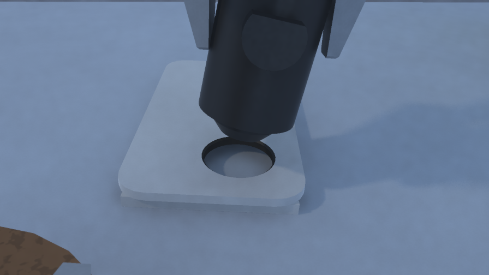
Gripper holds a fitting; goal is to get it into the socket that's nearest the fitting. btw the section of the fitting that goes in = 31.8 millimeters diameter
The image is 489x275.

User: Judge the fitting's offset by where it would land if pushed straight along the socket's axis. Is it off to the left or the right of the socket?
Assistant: right
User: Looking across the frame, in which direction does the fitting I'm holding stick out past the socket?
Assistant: To the right.
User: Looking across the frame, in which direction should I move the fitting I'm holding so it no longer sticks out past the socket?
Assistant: To the left.
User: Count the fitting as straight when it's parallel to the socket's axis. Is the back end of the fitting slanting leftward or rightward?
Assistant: It slants rightward.
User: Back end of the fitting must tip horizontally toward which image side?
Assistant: Left
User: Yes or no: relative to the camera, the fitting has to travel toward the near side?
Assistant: No
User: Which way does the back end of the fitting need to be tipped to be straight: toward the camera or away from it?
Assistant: The back end needs to be tipped toward the camera.
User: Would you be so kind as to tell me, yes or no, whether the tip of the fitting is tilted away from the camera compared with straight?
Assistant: No
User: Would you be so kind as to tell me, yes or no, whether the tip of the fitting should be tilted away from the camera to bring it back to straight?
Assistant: Yes
